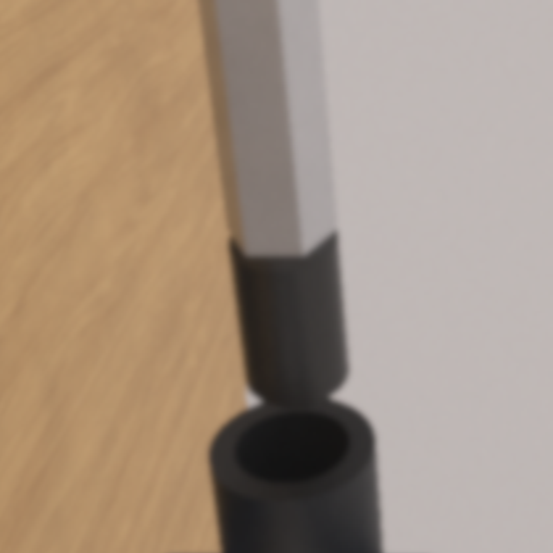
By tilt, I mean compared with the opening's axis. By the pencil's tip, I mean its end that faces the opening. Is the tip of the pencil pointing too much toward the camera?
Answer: No

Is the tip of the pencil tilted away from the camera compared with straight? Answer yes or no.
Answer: yes

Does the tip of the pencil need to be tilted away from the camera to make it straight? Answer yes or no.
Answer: no

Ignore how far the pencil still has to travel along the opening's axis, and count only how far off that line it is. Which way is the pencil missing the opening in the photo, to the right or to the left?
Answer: It's missing it to the right.

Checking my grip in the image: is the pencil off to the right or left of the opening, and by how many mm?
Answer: Right, 0.9 mm

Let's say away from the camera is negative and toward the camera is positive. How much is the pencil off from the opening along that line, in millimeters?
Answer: -3.9 mm

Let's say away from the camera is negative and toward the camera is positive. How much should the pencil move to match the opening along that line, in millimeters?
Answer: +3.9 mm

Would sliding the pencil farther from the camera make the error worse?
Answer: Yes
